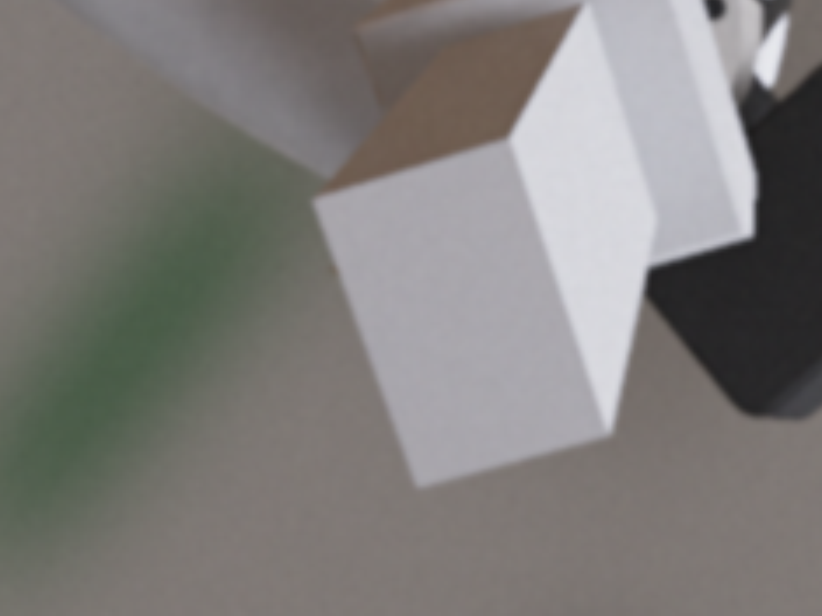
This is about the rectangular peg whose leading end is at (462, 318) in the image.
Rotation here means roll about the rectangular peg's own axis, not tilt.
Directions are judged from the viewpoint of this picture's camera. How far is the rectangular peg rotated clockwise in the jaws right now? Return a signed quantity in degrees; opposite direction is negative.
+30
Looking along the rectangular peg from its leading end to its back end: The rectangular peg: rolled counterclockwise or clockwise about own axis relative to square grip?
clockwise
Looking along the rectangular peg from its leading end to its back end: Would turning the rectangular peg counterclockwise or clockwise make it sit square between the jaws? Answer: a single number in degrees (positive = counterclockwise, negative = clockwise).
+30
